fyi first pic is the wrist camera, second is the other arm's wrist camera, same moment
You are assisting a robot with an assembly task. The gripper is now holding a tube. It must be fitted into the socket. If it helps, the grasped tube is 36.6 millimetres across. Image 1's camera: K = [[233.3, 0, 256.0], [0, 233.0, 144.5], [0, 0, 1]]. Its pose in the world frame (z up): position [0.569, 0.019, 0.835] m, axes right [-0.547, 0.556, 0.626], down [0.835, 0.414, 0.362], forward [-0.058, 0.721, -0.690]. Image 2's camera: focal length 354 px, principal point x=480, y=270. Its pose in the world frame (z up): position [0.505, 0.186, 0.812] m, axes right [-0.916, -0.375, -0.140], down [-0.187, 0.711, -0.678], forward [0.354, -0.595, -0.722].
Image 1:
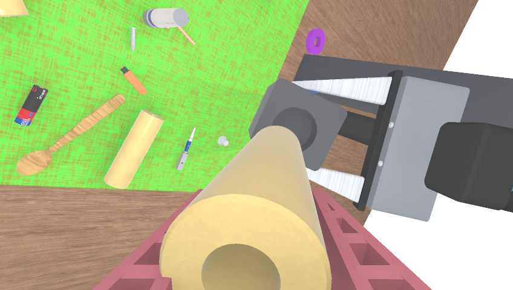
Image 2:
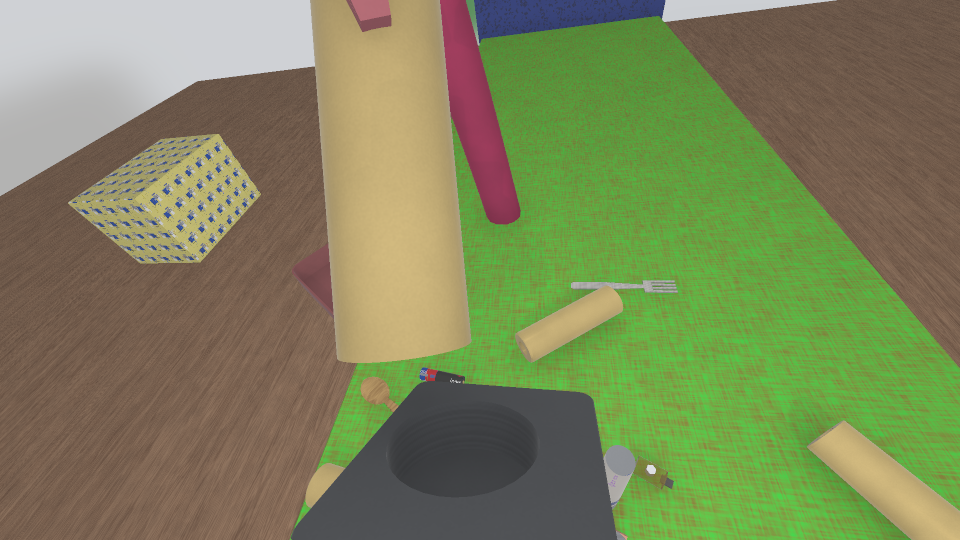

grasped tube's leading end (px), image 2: x=406, y=347
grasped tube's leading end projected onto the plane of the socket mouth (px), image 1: x=272, y=146
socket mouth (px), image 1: x=294, y=130

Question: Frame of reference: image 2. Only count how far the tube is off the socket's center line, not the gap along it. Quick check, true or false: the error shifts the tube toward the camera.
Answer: False

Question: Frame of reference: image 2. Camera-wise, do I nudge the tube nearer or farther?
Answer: nearer

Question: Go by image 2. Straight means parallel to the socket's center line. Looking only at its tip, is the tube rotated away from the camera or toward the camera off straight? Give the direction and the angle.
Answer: Toward the camera, 11°

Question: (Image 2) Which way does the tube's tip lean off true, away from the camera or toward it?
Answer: Toward
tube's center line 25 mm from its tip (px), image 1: x=272, y=159

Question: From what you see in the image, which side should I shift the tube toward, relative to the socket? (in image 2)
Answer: The right

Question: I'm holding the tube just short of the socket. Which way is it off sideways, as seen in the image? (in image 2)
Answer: Left.

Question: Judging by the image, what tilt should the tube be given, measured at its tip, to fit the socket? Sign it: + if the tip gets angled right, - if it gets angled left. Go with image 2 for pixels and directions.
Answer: -2°

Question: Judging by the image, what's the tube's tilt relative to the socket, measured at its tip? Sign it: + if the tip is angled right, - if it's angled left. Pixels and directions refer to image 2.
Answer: 2°
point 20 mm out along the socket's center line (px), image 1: x=300, y=133
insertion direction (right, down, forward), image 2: [0.03, 0.99, 0.14]
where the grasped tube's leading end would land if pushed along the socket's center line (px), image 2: x=410, y=409
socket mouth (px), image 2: x=463, y=438
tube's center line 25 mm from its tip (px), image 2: x=399, y=259
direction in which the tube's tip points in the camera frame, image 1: [0.14, -0.19, 0.97]
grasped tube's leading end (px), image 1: x=275, y=150
